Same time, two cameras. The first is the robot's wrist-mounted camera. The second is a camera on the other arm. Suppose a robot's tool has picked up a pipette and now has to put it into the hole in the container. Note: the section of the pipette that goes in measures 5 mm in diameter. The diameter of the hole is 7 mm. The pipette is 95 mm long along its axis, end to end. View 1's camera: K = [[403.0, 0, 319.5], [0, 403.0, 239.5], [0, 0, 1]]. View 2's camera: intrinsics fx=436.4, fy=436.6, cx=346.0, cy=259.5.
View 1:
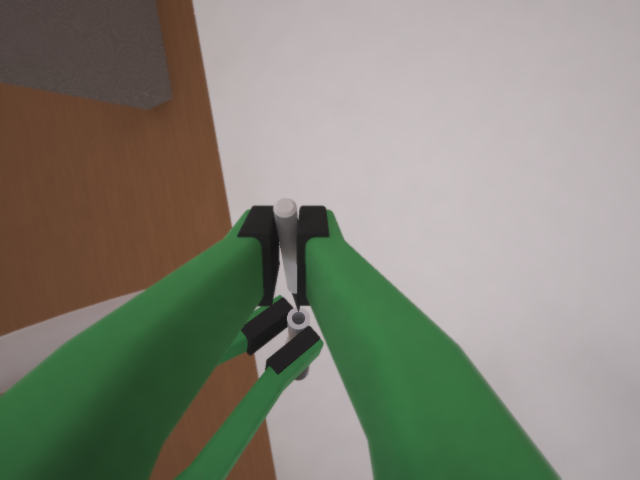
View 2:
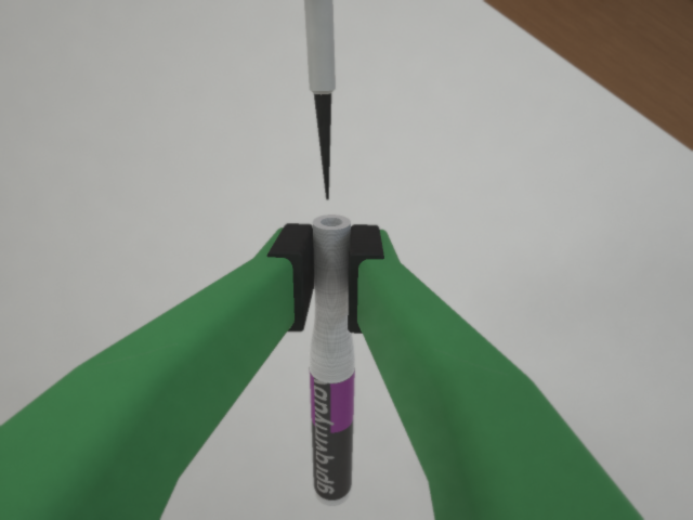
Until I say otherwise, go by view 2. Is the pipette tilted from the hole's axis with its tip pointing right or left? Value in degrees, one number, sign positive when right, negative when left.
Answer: 2
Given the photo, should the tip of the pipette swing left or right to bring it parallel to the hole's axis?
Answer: Left
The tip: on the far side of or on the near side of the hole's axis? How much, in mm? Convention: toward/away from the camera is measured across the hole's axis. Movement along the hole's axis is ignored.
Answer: Far side, 1.2 mm
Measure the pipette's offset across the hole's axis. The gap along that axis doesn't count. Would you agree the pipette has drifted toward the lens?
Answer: No
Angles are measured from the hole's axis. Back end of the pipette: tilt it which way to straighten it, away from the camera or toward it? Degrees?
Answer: Away from the camera, 2°
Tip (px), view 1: (298, 310)
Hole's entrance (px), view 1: (298, 318)
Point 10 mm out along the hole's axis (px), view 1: (298, 311)
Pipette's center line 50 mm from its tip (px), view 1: (293, 268)
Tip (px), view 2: (327, 199)
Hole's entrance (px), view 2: (331, 221)
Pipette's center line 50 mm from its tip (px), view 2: (319, 13)
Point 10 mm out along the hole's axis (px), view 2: (331, 191)
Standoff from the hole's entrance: 7.0 mm
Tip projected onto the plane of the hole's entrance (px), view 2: (327, 220)
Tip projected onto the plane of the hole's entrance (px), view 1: (298, 314)
